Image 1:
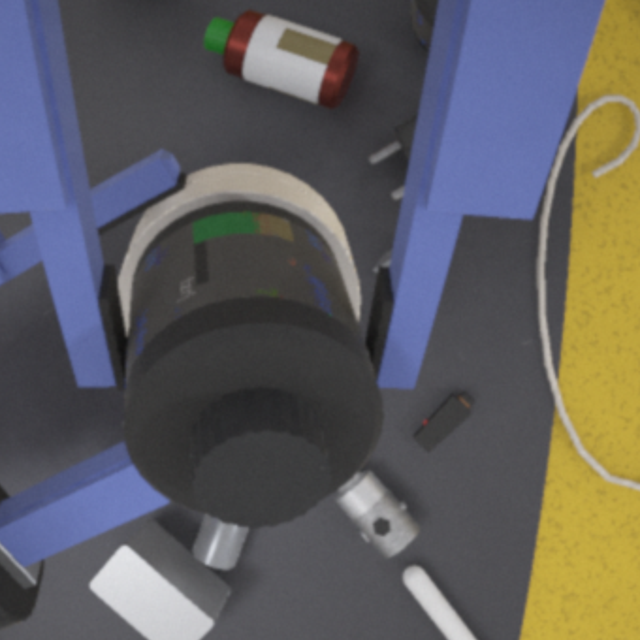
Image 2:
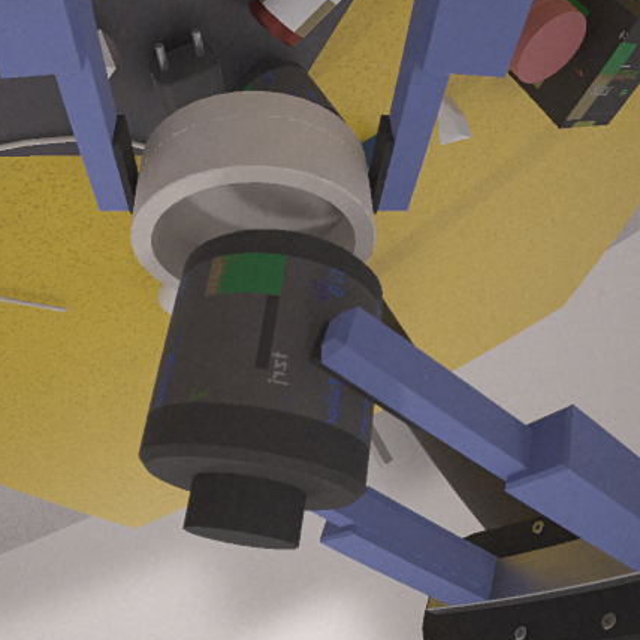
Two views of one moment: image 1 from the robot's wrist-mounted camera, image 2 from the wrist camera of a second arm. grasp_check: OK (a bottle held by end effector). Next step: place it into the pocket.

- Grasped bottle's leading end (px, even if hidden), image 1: (236, 290)
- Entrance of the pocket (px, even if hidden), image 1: (238, 307)
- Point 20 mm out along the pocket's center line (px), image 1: (237, 343)
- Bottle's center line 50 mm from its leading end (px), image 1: (254, 425)
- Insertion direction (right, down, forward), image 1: [-0.02, -0.62, 0.78]
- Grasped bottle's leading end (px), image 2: (283, 282)
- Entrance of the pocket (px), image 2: (253, 247)
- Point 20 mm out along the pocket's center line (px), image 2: (253, 316)
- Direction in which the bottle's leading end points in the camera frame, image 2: [0.16, -0.85, 0.51]
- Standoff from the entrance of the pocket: 8.4 mm
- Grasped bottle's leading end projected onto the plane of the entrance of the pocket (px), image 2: (282, 255)
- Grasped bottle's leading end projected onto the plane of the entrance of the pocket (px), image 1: (236, 277)

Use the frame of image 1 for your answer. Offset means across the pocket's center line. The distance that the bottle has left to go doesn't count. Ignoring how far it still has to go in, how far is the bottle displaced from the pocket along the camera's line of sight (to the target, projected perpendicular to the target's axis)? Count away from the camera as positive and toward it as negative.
-8.5 mm

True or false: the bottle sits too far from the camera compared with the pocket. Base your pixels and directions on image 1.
False

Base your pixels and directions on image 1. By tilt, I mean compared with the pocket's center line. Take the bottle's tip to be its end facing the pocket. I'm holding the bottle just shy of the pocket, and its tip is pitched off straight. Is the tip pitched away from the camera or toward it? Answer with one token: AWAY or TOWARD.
TOWARD

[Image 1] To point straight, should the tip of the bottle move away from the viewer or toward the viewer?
away

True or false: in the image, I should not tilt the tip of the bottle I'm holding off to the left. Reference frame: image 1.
True

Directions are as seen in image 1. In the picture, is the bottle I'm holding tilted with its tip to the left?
Yes

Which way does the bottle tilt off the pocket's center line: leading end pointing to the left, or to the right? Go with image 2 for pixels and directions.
Right

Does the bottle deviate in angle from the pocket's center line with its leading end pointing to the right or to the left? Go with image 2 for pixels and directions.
Right

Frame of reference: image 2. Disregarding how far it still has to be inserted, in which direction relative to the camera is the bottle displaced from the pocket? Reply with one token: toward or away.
away

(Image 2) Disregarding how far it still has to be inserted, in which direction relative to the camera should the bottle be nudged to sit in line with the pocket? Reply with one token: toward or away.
toward

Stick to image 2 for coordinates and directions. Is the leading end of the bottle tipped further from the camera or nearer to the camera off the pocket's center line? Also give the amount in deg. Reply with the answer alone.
Nearer, 1°
